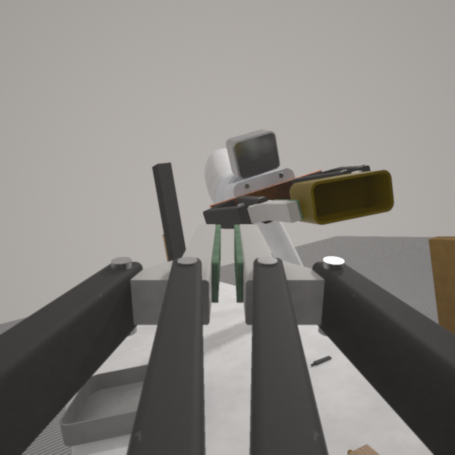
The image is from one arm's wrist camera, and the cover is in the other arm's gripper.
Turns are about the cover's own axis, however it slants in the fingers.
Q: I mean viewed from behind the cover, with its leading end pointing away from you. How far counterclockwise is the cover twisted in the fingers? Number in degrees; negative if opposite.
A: 8

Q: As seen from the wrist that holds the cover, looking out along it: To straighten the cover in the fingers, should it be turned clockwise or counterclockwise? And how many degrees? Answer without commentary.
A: Clockwise, 8 deg

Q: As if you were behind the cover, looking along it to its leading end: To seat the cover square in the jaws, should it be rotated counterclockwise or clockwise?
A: Clockwise

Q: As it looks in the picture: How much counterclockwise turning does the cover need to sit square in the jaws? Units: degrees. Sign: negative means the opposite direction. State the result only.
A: 8
